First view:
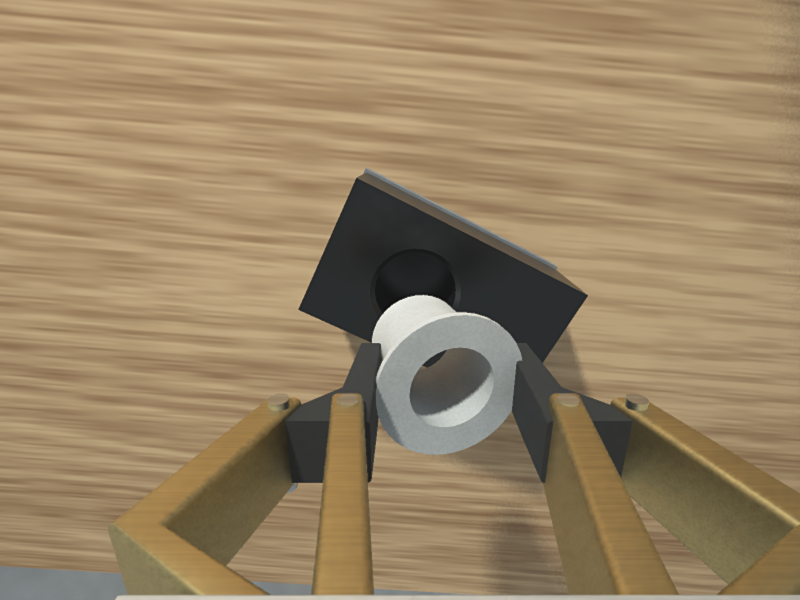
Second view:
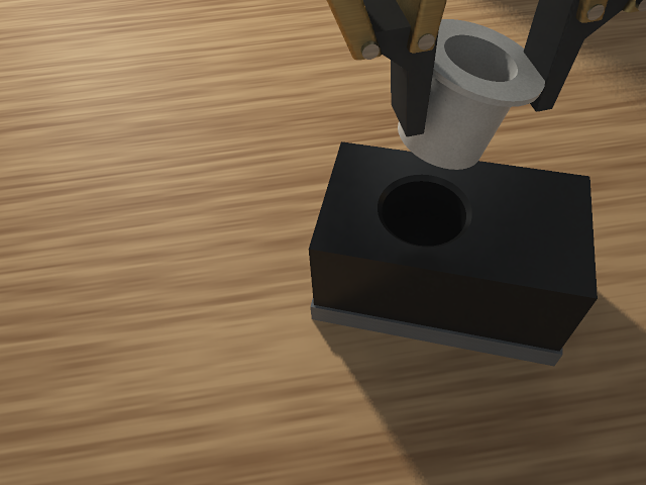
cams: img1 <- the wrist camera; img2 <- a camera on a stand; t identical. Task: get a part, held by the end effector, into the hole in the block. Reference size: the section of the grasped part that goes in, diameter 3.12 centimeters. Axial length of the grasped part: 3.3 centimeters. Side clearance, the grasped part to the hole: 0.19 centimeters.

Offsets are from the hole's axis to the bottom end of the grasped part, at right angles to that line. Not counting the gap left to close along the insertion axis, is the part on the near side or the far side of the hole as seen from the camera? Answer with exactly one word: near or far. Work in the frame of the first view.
far

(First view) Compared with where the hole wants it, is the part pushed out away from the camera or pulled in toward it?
Pushed out

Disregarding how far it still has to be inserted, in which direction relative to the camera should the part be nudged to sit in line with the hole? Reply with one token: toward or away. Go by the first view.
toward

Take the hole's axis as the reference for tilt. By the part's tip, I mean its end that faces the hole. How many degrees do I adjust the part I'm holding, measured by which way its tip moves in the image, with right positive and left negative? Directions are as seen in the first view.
15.6°
